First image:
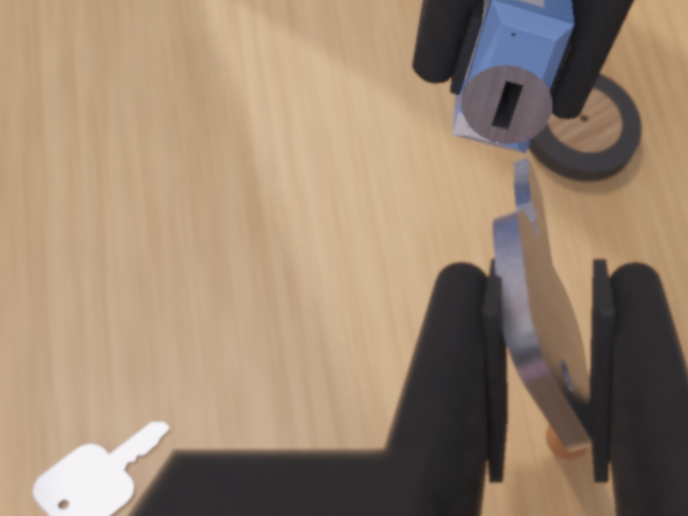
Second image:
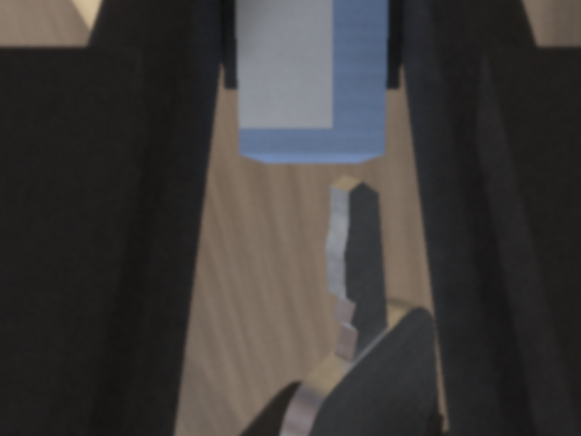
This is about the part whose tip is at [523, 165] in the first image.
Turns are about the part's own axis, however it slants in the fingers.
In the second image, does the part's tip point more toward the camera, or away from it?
Toward
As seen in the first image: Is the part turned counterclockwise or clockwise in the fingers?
Counterclockwise
